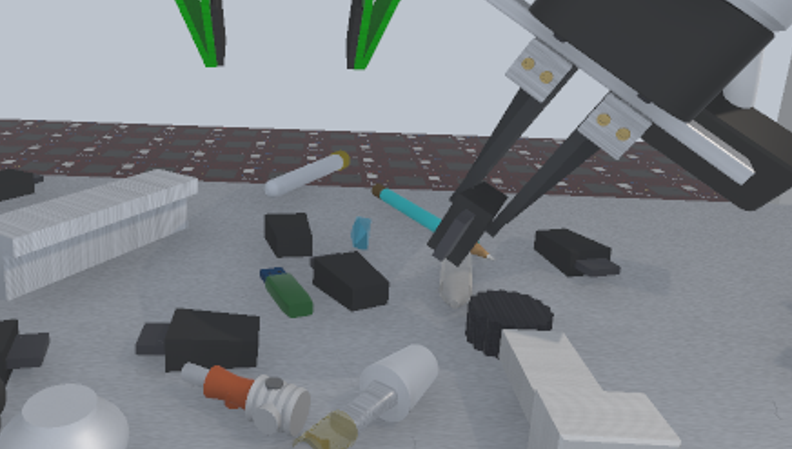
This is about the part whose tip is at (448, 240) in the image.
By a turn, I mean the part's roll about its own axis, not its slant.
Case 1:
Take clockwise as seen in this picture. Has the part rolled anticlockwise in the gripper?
Yes
